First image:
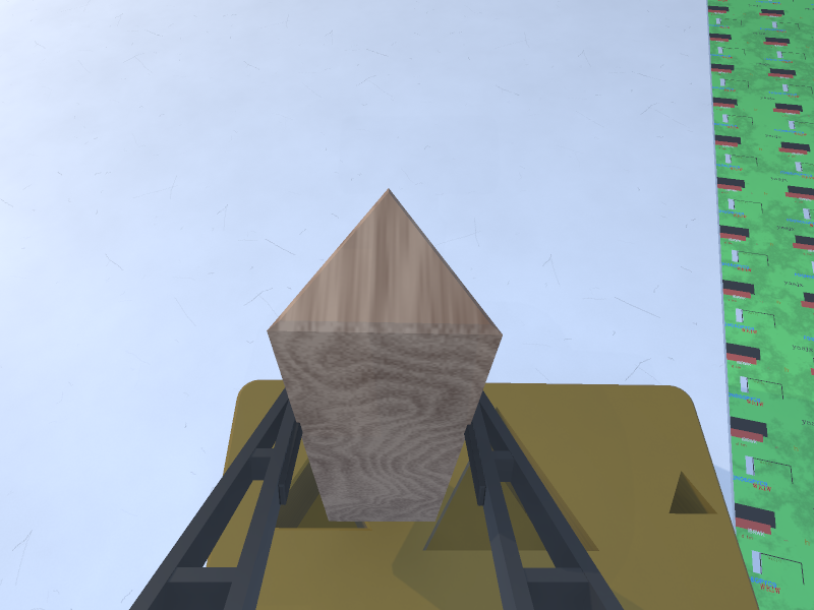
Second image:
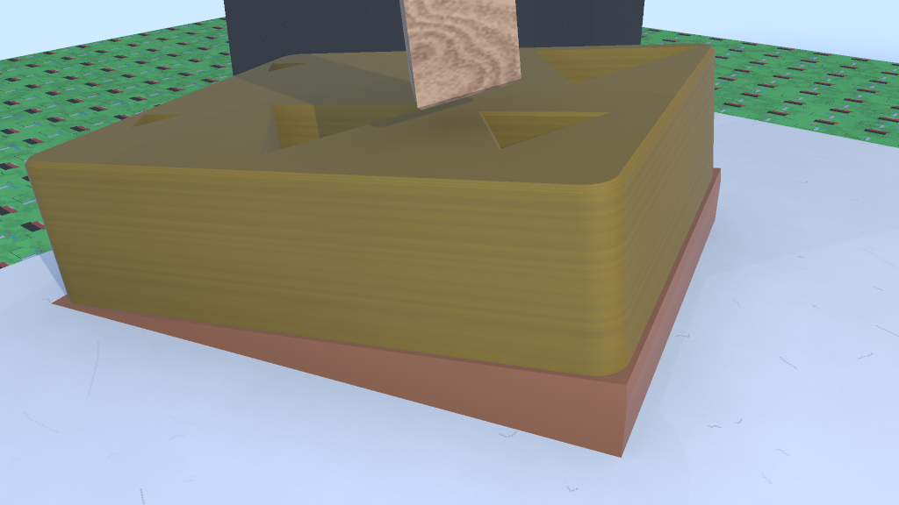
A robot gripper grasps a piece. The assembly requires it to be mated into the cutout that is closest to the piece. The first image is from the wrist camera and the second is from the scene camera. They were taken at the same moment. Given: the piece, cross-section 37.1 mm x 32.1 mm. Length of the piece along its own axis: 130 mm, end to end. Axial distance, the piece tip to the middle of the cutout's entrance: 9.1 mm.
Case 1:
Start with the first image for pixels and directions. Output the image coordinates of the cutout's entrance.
(318, 496)
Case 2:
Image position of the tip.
(382, 491)
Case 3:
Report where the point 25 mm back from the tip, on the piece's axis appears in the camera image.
(383, 469)
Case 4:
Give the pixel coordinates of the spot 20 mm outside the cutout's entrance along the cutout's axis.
(312, 481)
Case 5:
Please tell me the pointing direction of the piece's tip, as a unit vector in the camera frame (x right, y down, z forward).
[-0.04, 0.56, 0.83]
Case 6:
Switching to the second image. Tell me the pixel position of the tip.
(449, 92)
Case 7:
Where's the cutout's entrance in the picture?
(529, 123)
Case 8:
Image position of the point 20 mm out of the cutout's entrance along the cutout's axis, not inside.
(523, 53)
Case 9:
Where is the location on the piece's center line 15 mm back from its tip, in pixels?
(444, 40)
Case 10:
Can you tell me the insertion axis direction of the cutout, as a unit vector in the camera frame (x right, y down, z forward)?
[0.11, 0.91, 0.41]
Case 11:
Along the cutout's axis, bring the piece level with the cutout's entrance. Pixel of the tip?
(453, 122)
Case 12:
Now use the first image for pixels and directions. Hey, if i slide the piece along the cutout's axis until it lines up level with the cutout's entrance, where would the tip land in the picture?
(382, 497)
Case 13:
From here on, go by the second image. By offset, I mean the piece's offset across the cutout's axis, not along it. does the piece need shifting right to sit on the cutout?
yes
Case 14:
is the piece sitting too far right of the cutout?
no
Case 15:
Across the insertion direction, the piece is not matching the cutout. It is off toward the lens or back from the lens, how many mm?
Back from the lens, 9.7 mm.
